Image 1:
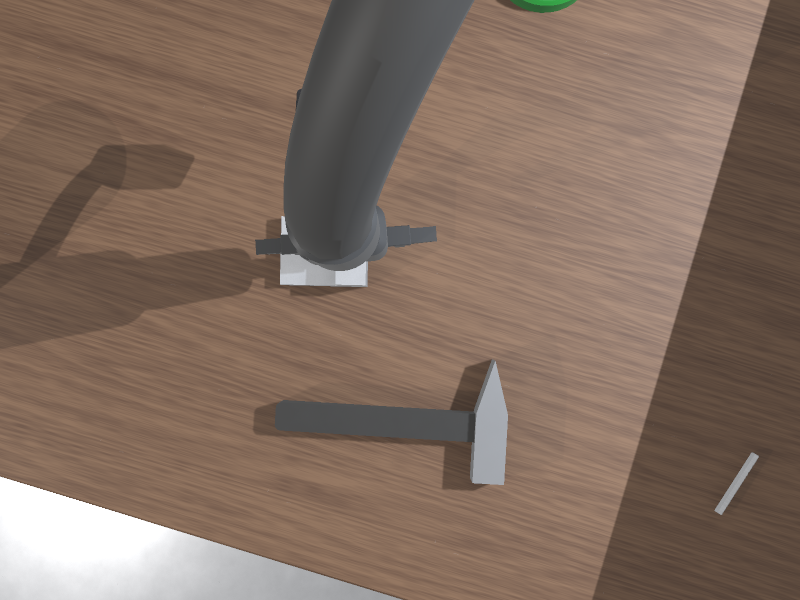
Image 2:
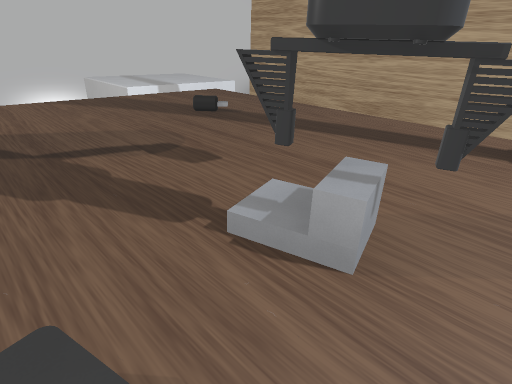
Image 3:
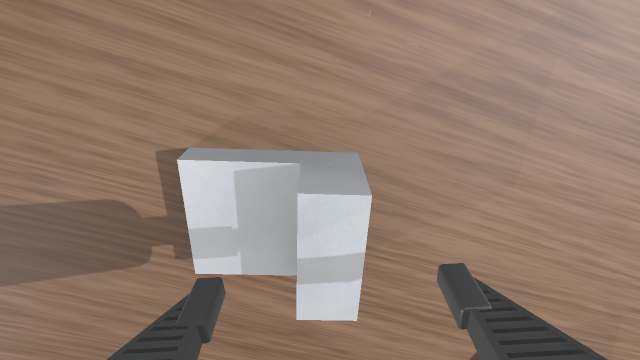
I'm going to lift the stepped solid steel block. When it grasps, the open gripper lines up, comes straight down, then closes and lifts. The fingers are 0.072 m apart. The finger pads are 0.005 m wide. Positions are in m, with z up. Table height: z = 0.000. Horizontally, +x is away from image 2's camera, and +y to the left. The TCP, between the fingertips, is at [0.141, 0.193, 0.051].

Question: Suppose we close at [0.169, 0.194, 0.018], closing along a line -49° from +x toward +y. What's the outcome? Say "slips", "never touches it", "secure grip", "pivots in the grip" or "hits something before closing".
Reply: slips
